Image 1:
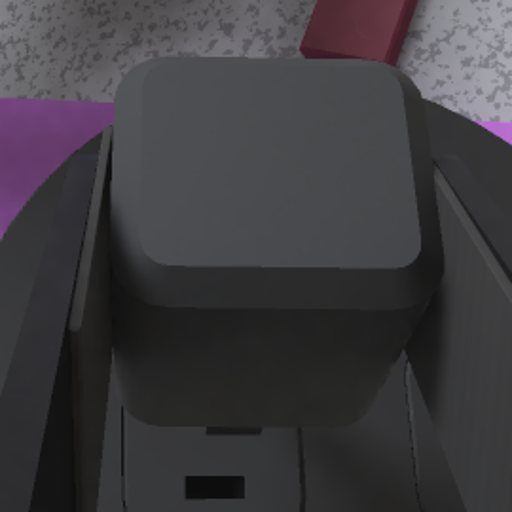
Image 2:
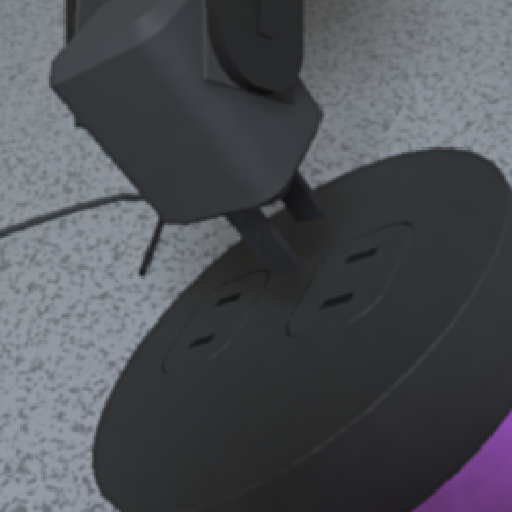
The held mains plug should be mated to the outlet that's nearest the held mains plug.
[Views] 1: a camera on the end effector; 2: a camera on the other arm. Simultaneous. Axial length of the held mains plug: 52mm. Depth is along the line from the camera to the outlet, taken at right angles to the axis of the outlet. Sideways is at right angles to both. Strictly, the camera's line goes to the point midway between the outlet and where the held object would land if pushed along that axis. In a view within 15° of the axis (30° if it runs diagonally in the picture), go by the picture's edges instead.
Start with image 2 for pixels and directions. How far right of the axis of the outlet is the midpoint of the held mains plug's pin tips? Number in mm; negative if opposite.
-3.1

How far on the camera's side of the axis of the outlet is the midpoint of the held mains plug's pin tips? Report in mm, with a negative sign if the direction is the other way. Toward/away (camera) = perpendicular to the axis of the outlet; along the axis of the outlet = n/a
3.5

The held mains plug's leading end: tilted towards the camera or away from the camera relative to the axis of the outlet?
away

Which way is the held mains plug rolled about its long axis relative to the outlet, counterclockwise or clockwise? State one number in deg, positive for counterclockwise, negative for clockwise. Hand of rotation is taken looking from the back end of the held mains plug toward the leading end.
-2

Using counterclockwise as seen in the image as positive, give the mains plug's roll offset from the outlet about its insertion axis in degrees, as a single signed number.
-2
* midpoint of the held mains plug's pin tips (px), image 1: [231, 376]
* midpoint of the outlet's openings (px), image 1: [213, 435]
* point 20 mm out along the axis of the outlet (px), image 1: [246, 403]
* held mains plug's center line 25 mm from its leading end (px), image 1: [248, 292]
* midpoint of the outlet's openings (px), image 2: [349, 277]
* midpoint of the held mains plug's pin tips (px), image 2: [301, 243]
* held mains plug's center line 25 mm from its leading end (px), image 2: [220, 137]
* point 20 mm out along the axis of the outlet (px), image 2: [286, 195]
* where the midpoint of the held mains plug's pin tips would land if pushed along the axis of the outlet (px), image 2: [340, 294]
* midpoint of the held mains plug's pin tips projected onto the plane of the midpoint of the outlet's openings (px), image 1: [211, 397]
